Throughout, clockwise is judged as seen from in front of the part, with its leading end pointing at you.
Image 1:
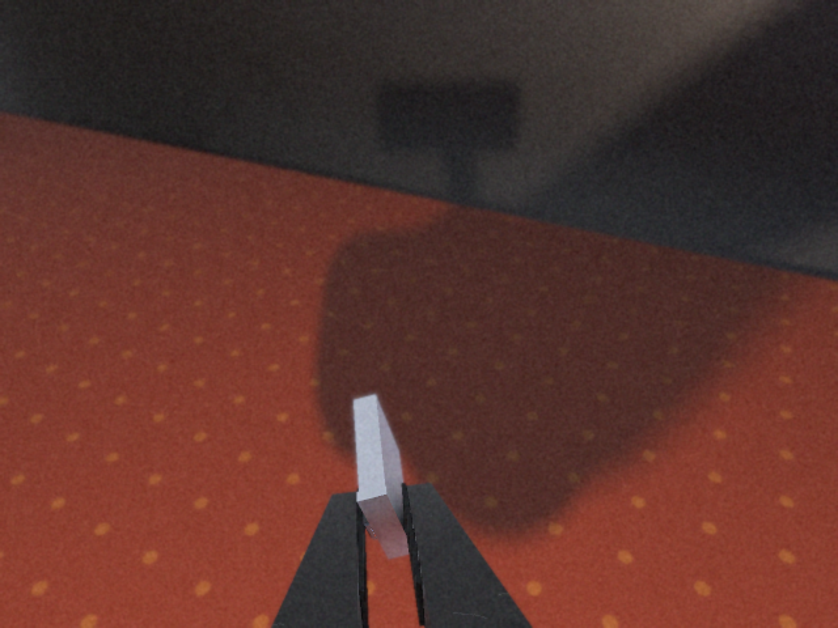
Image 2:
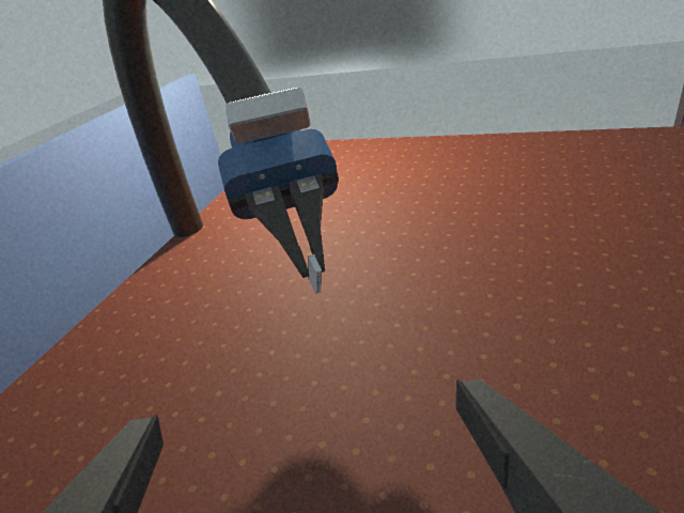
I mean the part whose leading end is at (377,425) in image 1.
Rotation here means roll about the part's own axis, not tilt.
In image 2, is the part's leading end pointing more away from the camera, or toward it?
Toward
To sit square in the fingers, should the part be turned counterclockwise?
Yes
